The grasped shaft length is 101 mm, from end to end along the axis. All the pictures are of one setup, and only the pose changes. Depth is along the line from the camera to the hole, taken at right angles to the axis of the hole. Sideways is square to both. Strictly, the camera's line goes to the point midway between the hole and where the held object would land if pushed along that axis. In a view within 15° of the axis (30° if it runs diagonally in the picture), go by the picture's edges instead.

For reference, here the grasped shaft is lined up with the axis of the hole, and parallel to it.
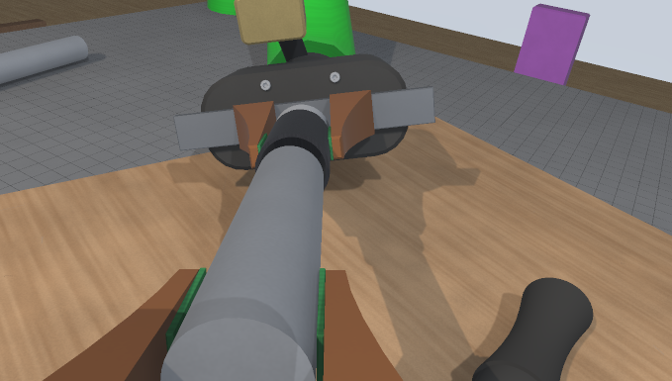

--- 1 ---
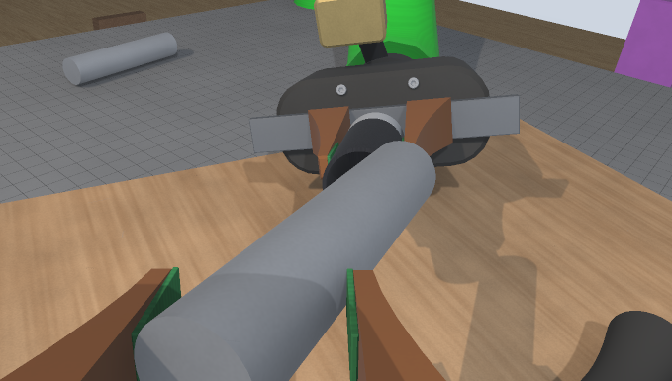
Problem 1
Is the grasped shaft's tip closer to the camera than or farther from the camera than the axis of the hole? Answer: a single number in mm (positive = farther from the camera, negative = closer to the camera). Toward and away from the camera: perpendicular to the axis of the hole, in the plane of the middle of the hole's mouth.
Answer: -8.5
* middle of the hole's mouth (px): (360, 185)
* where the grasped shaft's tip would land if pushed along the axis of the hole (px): (402, 168)

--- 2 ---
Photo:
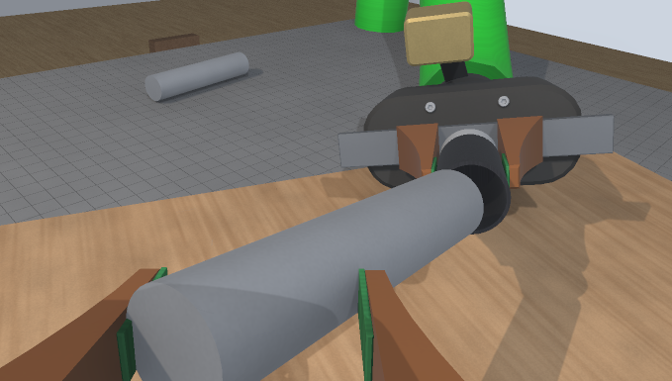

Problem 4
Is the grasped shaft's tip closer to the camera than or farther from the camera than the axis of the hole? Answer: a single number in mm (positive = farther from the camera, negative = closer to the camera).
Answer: -3.5
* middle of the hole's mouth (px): (470, 198)
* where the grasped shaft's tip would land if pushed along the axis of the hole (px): (449, 187)

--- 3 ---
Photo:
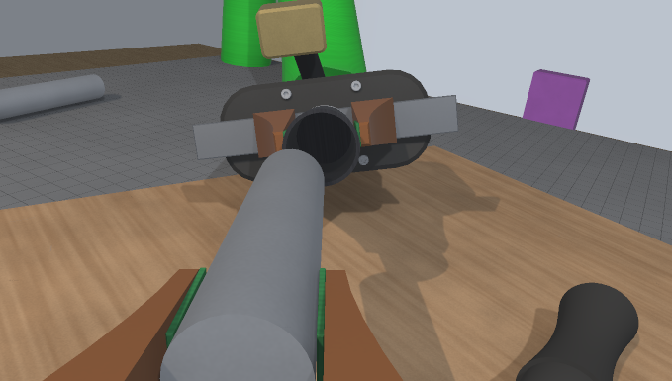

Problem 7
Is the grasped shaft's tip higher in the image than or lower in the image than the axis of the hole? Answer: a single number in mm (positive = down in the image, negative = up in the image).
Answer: 10.3
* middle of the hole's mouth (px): (321, 148)
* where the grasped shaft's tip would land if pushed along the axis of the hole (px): (291, 180)

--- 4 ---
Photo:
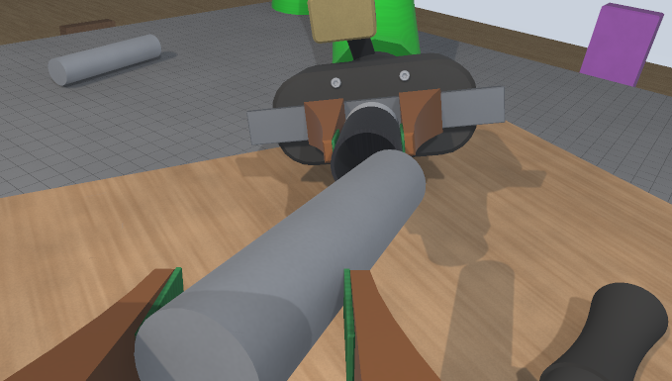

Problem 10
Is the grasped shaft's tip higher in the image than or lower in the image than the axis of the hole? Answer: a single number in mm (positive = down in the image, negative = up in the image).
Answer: 0.4
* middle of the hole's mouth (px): (366, 165)
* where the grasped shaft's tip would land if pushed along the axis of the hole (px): (391, 166)

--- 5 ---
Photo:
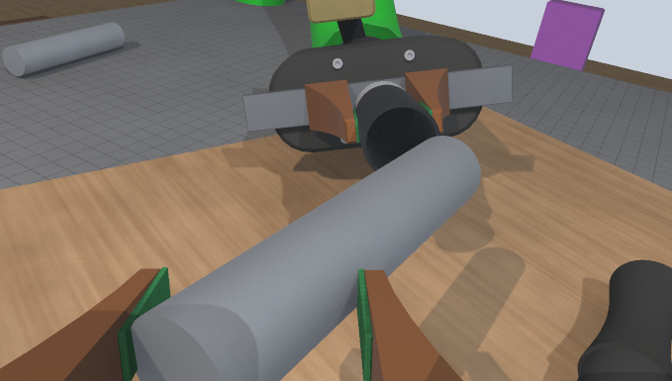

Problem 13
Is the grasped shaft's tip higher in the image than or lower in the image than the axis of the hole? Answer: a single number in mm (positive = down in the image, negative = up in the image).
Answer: 4.6
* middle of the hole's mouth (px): (401, 142)
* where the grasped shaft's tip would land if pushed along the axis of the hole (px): (434, 156)

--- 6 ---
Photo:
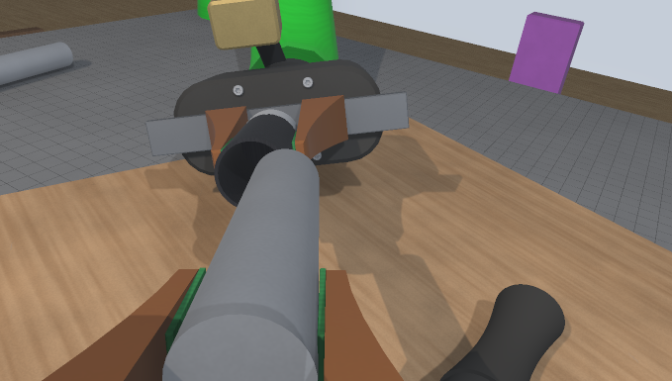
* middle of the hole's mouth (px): (252, 174)
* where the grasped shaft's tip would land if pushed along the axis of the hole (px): (287, 175)

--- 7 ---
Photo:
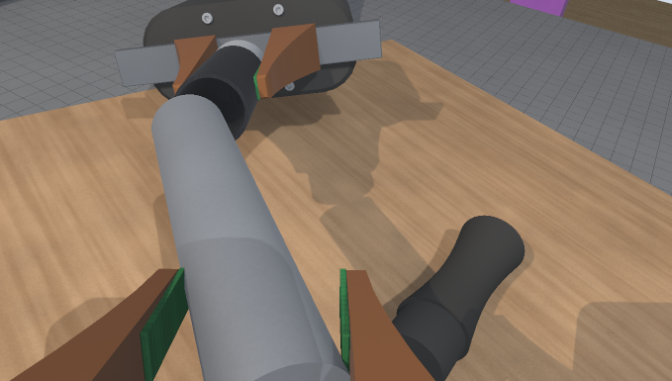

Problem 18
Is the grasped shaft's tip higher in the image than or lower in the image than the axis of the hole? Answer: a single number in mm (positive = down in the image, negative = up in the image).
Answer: -1.0
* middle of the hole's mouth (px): (210, 111)
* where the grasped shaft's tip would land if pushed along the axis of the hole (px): (203, 108)
